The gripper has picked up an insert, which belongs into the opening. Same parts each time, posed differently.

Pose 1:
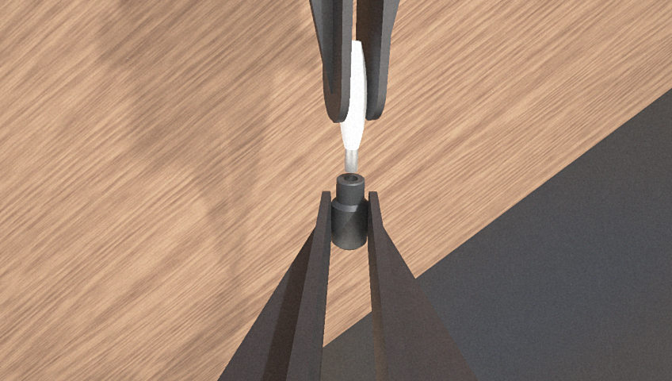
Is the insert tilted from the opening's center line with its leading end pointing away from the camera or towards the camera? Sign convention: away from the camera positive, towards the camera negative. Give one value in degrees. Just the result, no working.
0
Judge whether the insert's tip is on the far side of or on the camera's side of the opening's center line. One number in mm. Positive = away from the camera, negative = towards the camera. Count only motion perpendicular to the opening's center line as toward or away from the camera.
0
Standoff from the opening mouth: 3 mm

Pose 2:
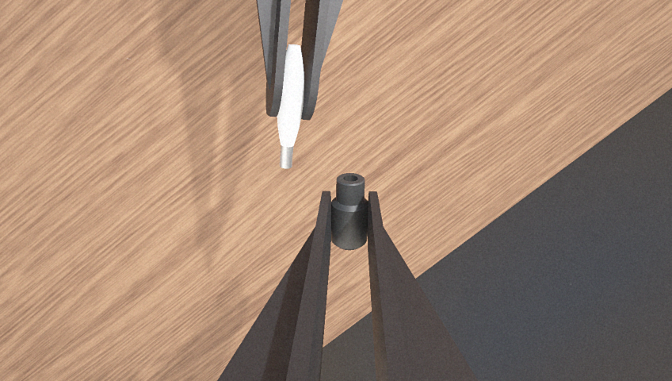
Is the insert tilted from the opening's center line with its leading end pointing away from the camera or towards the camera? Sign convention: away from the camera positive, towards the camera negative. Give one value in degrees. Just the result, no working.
-1
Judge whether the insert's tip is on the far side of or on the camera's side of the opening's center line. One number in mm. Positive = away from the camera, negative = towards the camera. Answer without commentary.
8
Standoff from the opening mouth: 1 mm

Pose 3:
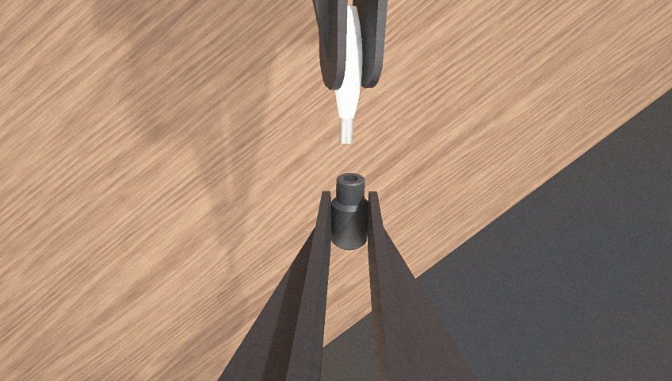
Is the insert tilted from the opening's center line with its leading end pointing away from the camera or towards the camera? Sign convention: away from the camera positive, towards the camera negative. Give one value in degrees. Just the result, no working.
-12
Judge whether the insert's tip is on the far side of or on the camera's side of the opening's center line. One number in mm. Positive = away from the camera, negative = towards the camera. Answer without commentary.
0
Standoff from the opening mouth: 12 mm

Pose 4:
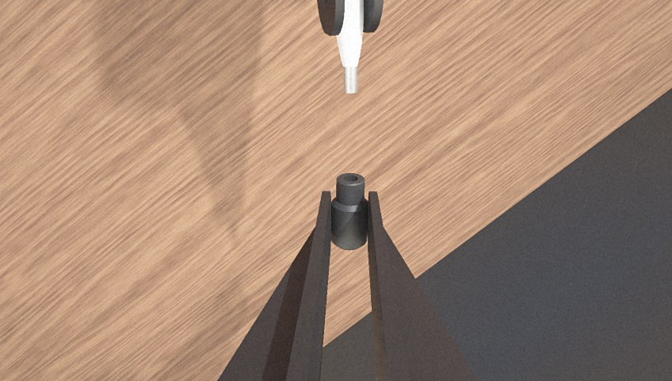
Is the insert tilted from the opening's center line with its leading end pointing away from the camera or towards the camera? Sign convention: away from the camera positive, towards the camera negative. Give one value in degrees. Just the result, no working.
2
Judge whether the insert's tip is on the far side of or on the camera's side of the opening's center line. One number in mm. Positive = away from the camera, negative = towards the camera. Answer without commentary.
4
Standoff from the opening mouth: 26 mm

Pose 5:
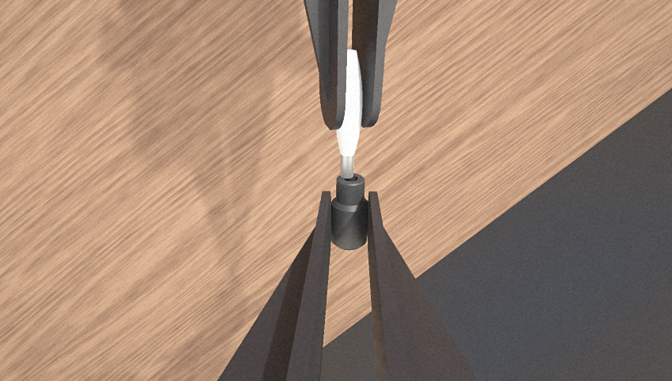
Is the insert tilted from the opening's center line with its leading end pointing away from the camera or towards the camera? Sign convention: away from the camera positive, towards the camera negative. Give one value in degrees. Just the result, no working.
0
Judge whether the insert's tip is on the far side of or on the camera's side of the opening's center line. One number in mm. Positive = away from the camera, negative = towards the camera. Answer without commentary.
1
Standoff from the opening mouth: 0 mm

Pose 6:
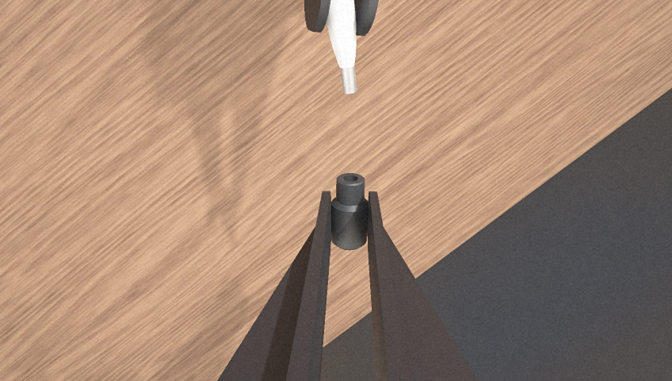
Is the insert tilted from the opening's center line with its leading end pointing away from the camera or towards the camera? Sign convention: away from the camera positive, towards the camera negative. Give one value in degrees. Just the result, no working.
3
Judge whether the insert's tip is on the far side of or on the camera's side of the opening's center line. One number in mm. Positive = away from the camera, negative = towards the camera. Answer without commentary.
3
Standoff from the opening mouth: 27 mm

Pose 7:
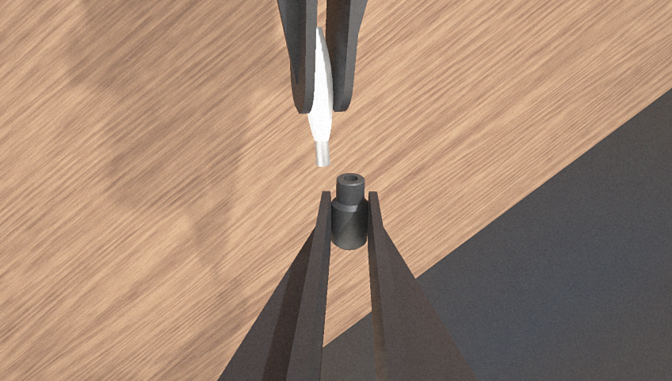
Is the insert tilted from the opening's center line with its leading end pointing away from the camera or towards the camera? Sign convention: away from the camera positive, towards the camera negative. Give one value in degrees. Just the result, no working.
-8
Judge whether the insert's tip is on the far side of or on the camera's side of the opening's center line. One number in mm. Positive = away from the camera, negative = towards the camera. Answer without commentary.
-6
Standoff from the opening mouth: 7 mm

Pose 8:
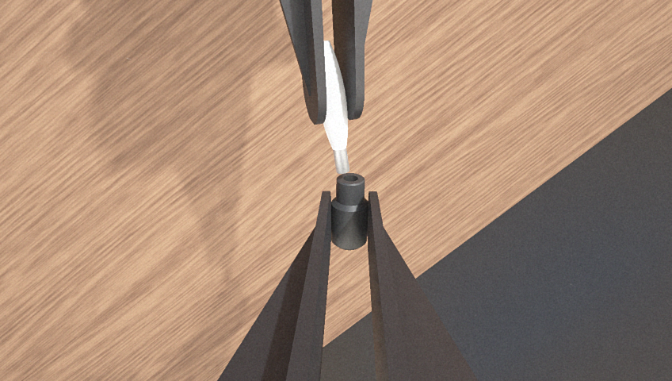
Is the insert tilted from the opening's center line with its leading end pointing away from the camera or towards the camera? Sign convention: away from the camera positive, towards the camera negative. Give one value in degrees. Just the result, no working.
-5
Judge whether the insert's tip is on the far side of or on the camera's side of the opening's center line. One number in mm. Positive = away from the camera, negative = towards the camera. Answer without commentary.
-2
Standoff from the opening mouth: 3 mm
